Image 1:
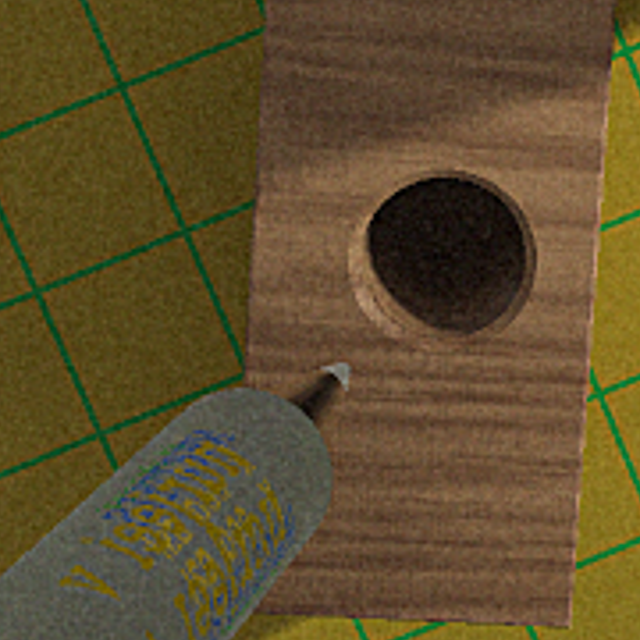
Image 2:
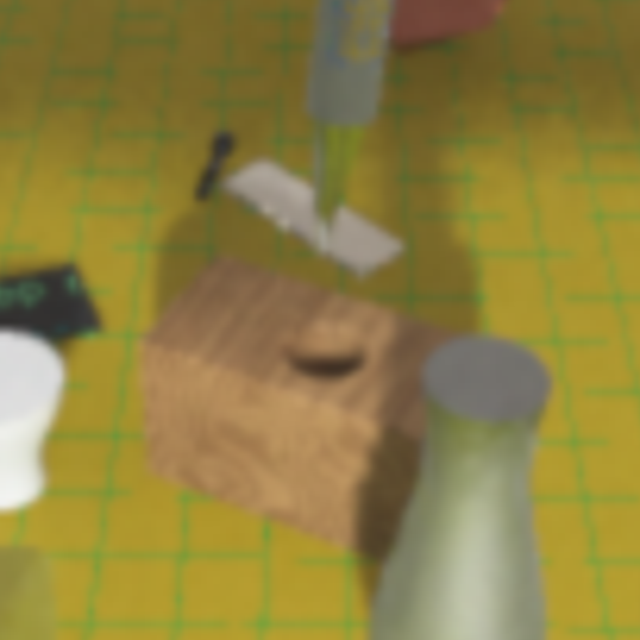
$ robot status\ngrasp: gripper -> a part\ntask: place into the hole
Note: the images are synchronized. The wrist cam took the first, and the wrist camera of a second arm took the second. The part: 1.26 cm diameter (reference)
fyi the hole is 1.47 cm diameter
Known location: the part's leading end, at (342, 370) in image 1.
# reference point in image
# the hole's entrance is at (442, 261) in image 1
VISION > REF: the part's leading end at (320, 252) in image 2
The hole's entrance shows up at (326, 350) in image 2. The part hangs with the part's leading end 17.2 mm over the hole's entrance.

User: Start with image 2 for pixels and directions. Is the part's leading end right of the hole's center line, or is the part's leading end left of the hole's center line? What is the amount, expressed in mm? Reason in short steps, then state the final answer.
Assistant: Leading end at (320, 252), hole at (326, 350)
Gap along the axis ≈ 17.2 mm
Pushed straight in, it lands at (318, 321)
Its miss has a component of 8.8 px left
Scale that way ≈ 5.2 px/mm
Offset = 8.8 / 5.2 = 1.7 mm
Final answer: 1.7 mm left
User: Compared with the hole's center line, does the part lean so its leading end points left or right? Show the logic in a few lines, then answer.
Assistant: Leading end at (320, 252)
30 mm back along its center line: (340, 109)
If it were straight, that would be at (324, 117)
The difference has a component of 15.8 px right
At about 5.66 px/mm, that's 15.8 / 5.66 = 2.8 mm
Its tail end leans asin(2.8 / 30) = 5° that way, so its leading end points left
Final answer: left
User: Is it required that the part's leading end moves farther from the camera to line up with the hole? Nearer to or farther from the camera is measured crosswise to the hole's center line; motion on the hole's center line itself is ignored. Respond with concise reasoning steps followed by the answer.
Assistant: Image 2: leading end at (320, 252), hole at (326, 350)
Image 1: leading end at (342, 370), hole at (442, 261)
Let g be the gap along the axis, d the offset away from image 2's camera, and s the offset to the right in image 2
s ≈ -1.7 mm
In image 2 it looks 18.4 mm out along the axis: 0.75 g + 0.66 d = 18.4
In image 1 it looks -6.0 mm across the axis (right is positive): -0.83 d - 0.55 s = -6.0
Solving: g = 17.2 mm, d = 8.4 mm
Final answer: no
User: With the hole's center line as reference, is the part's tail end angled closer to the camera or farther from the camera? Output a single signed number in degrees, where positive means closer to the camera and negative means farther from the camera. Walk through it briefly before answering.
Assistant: If it were straight, the part would be seen about 52° from end-on
It's seen about 58° from end-on
Its tail end leans 58 - 52 = 6° farther from the camera, so its leading end points closer to the camera
Final answer: -6
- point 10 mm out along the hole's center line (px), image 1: (436, 291)
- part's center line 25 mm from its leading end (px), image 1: (262, 456)
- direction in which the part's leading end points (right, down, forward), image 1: [0.06, -0.05, 1.00]
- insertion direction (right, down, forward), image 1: [-0.08, -0.10, 0.99]
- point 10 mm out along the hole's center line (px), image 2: (328, 310)
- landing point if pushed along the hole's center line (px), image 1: (361, 312)
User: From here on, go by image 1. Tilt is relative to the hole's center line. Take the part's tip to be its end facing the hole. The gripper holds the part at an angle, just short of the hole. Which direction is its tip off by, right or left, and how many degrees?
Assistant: Right, 8 degrees
